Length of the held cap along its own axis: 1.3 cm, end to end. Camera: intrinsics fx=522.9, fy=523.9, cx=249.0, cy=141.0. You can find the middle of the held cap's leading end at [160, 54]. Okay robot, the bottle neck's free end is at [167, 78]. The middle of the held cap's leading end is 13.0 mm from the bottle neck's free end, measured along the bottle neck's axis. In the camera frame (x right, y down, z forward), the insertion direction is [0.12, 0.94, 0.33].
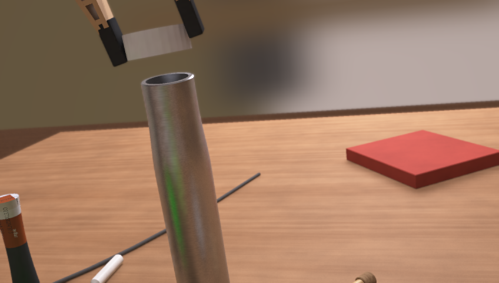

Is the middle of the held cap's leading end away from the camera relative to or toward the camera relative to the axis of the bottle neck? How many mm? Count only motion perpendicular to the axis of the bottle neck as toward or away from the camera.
Unclear from this view: probably between 2.0 mm toward and 9.0 mm away. A closer look or another angle would help.
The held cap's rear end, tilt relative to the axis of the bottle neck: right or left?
Left
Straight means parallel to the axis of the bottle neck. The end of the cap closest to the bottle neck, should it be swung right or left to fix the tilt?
It should be swung left.
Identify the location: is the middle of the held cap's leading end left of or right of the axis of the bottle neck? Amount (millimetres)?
Left, 1.4 mm
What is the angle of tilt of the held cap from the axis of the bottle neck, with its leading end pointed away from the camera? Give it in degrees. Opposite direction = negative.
-8
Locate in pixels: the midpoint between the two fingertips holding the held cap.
[160, 48]
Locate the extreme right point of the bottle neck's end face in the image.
[192, 74]
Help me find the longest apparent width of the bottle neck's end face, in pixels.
51 px
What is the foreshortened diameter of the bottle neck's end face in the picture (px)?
10 px
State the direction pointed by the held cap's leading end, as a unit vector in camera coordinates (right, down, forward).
[0.19, 0.96, 0.20]
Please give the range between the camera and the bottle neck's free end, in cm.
27.9 cm
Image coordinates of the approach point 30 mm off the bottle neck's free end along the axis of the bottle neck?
[156, 20]
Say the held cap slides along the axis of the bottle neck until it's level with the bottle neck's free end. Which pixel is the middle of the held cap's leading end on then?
[164, 79]
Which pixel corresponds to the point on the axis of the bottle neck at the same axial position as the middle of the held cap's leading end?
[162, 53]
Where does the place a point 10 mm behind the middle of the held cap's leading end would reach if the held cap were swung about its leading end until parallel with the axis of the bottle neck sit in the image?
[156, 34]
